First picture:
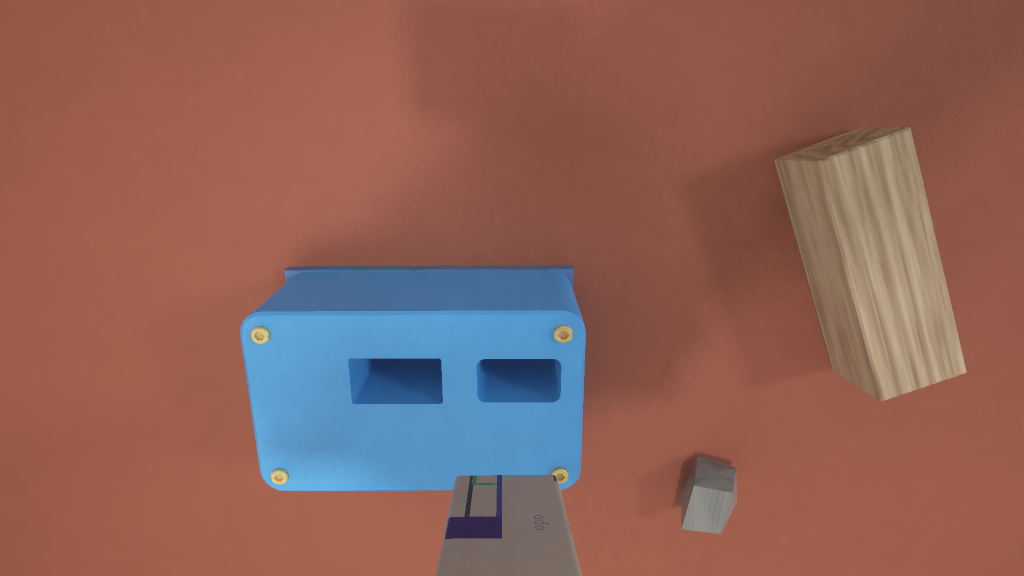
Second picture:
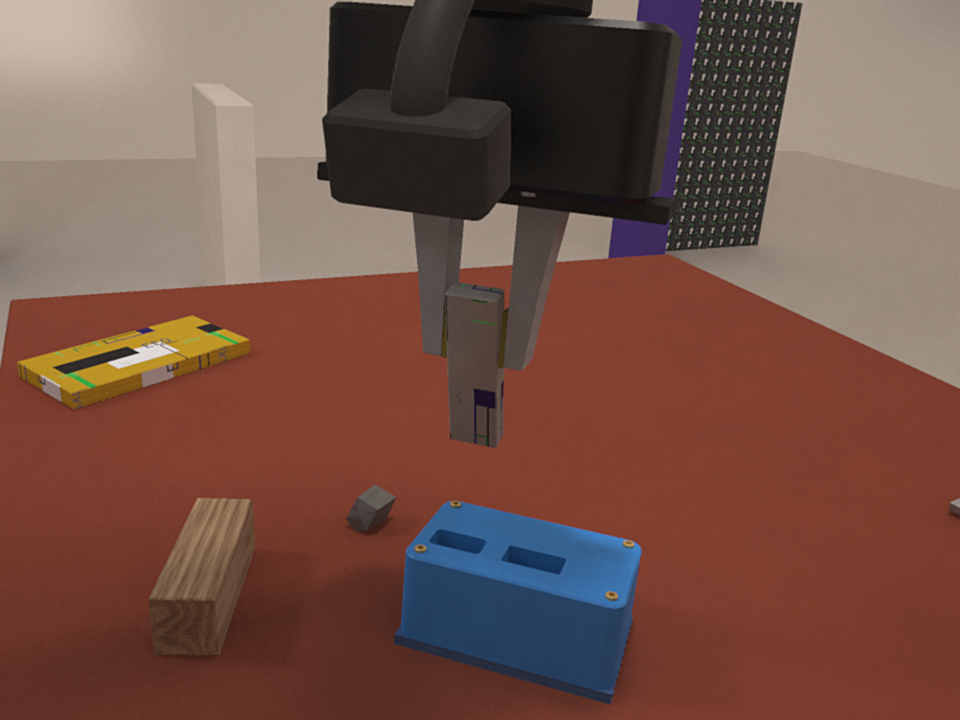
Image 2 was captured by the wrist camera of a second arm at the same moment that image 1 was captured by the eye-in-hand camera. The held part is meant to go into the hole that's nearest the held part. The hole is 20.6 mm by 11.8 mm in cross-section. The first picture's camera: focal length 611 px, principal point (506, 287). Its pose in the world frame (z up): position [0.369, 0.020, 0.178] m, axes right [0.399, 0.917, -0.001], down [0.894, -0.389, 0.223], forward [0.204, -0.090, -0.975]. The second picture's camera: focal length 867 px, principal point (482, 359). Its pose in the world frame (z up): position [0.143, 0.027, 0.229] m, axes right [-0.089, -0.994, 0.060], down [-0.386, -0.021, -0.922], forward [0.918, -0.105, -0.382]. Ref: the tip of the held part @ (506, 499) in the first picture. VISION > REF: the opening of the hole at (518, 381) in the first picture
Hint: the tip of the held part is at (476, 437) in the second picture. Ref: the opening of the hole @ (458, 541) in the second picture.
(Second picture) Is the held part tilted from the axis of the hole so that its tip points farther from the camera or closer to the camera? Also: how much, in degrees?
14° farther
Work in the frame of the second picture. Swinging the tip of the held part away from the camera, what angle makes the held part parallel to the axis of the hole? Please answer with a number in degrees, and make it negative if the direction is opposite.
-14
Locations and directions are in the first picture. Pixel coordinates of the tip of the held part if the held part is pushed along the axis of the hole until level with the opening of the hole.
(506, 388)
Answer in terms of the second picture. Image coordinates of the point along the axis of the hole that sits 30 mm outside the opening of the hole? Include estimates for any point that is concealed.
(464, 470)
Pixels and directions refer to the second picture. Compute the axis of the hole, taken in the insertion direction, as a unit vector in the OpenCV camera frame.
[-0.09, 0.95, 0.31]
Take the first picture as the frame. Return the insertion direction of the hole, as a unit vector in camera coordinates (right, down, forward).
[0.00, -0.30, 0.95]
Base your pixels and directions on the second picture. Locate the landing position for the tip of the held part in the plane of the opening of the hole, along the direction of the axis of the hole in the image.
(467, 540)
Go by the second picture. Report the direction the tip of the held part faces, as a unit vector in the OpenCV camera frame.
[0.01, 0.85, 0.53]
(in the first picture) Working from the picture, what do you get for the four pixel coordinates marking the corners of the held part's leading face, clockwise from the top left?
(458, 477), (553, 476), (553, 521), (459, 522)
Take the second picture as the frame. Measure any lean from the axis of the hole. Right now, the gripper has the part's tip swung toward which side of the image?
Right
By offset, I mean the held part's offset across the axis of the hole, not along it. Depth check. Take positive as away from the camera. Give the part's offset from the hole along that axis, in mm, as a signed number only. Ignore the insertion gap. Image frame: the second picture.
+1.1
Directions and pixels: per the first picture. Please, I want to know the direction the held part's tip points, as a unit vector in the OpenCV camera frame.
[-0.01, -0.05, 1.00]
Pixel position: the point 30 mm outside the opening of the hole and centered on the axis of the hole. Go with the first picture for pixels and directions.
(521, 448)
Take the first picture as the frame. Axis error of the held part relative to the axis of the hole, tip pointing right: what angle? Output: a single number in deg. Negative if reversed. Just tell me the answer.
-1
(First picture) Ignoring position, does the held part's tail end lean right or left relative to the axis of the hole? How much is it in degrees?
1° right
